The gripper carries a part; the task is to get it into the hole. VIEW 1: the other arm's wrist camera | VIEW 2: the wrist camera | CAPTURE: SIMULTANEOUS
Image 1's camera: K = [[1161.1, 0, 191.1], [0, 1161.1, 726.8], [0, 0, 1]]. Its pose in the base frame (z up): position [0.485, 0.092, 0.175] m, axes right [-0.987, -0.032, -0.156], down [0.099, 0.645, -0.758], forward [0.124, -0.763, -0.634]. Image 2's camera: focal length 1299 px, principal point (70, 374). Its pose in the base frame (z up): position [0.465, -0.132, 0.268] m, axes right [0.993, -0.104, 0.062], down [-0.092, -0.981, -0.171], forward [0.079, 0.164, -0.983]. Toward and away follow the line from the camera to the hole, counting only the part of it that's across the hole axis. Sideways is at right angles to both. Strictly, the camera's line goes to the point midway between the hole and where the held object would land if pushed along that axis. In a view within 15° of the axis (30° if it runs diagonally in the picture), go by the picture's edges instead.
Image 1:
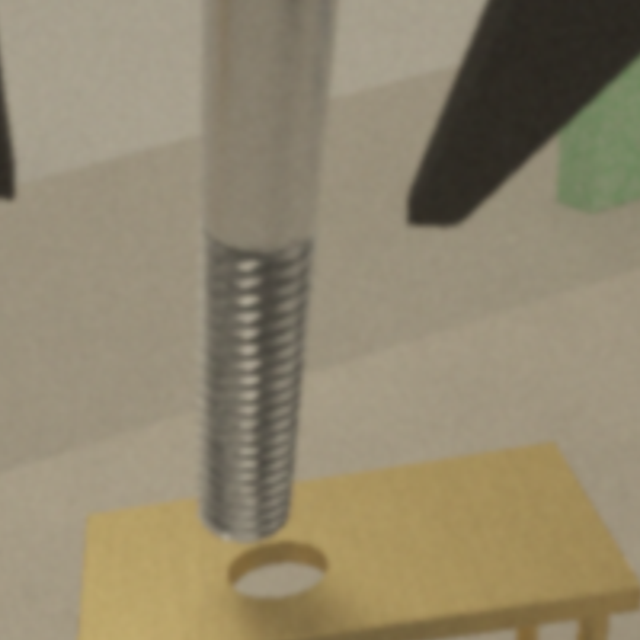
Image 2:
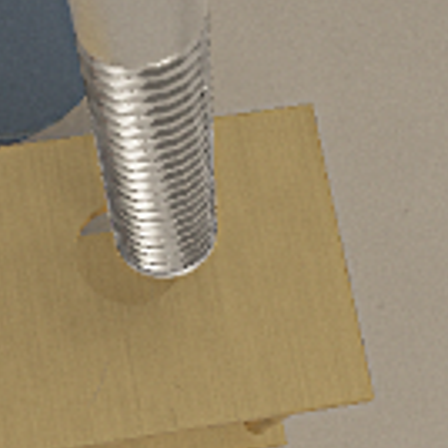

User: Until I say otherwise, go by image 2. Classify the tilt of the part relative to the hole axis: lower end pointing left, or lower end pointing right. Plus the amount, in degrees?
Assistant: 15° right
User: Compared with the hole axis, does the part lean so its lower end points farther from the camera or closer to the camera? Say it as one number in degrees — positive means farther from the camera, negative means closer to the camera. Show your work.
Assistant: Lower end at (165, 235)
50 mm back along its center line: (141, 28)
If it were straight, that would be at (224, 114)
The difference has a component of 53.5 px farther from the camera
At about 8.04 px/mm, that's 53.5 / 8.04 = 6.7 mm
Its top leans asin(6.7 / 50) = 8° that way, so its lower end points closer to the camera
Answer: -8
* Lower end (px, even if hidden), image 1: (243, 512)
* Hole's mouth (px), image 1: (277, 568)
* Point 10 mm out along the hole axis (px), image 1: (270, 517)
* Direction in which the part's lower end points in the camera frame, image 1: [0.00, 0.58, 0.81]
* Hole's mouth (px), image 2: (129, 252)
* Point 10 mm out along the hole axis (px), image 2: (136, 234)
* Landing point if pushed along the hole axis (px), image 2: (156, 254)
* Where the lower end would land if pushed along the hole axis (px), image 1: (252, 568)
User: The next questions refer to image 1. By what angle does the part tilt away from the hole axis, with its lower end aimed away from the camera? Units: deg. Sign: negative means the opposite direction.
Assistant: 15
